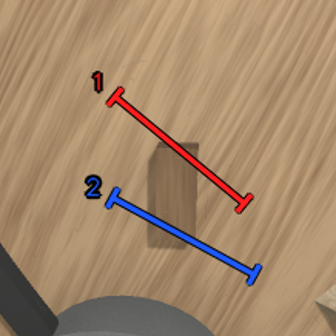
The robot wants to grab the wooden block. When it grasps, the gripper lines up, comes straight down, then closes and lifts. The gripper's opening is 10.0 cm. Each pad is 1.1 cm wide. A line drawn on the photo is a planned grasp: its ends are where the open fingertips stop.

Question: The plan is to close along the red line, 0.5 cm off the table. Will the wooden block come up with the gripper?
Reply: No
